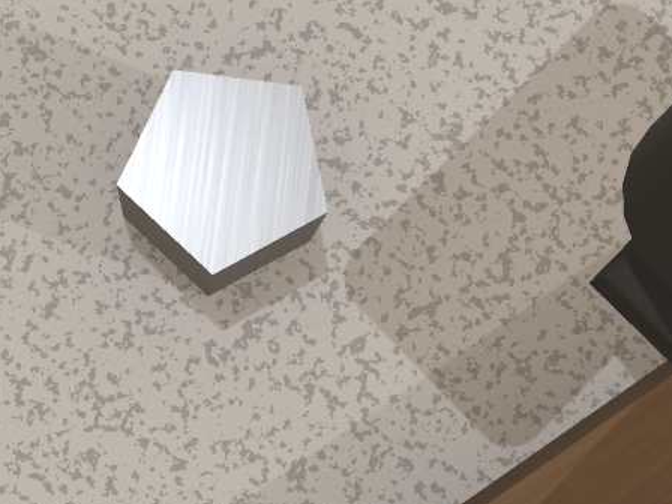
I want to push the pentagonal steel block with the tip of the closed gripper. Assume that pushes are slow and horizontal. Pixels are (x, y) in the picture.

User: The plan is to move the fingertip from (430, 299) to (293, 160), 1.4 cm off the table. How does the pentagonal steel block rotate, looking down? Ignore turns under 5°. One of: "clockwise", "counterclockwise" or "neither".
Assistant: counterclockwise
